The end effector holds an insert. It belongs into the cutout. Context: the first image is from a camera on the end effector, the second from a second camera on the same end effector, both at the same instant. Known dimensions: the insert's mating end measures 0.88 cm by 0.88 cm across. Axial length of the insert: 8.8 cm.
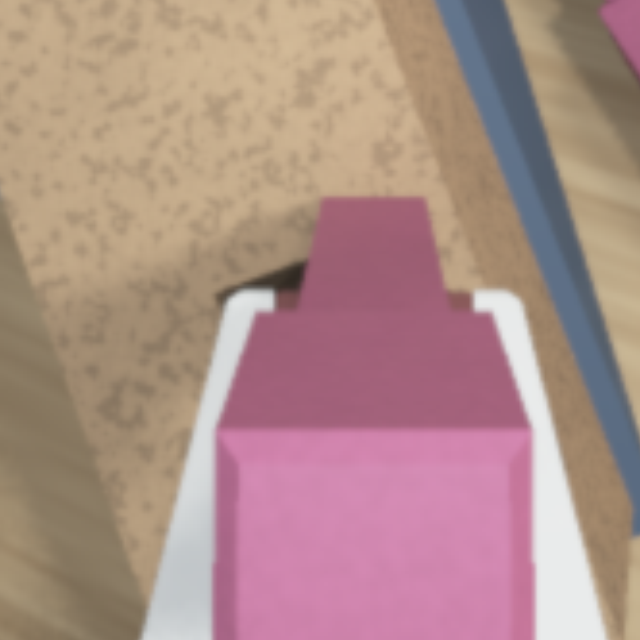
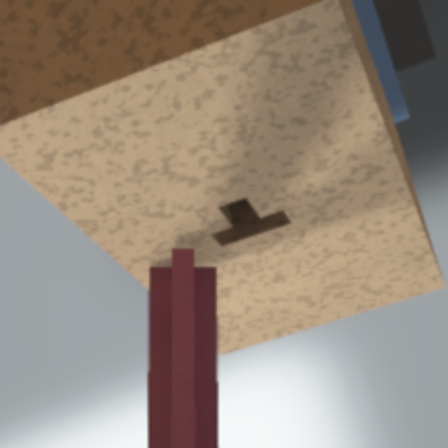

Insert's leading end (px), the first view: x=373, y=250
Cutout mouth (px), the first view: x=284, y=329
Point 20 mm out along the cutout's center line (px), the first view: x=229, y=395
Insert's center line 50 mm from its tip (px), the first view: x=373, y=381
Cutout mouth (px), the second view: x=244, y=219
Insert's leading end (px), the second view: x=182, y=262
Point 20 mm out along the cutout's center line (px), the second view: x=277, y=367
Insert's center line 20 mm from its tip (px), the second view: x=183, y=412
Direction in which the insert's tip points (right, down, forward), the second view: [-0.01, -0.93, 0.38]
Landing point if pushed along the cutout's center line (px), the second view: x=181, y=255
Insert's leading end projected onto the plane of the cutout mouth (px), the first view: x=376, y=247

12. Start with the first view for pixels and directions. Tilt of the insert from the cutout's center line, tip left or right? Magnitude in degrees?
Left, 9°

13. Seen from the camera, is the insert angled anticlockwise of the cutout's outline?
No

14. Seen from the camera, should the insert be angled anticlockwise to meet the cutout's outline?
Yes

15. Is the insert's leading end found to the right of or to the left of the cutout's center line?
Right

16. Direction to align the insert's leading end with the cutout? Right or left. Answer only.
Left

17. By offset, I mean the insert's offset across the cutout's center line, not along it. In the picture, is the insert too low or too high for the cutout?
It's too high in the picture.

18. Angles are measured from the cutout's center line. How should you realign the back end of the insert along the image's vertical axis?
Tilt it down

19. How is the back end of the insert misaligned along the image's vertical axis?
Tilted up
